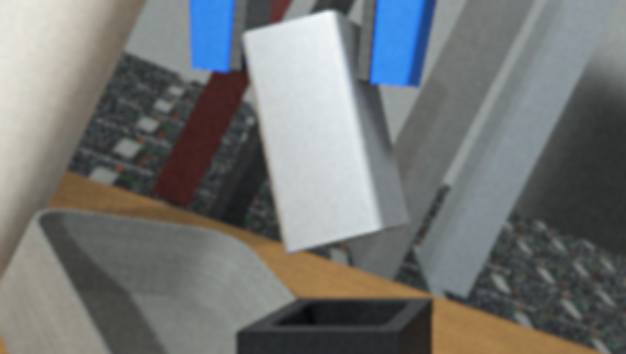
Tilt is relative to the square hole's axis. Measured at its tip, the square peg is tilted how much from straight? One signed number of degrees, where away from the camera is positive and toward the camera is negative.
-7.5°
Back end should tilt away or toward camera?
toward
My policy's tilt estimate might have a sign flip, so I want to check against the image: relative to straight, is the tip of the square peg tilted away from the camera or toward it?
The tip is tilted toward the camera.
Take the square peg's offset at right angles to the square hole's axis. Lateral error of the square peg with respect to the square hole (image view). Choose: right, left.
Right
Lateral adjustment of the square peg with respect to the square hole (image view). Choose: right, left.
Left
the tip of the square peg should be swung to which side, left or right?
left
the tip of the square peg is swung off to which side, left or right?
right
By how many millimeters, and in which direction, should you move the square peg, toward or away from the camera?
6 mm toward the camera
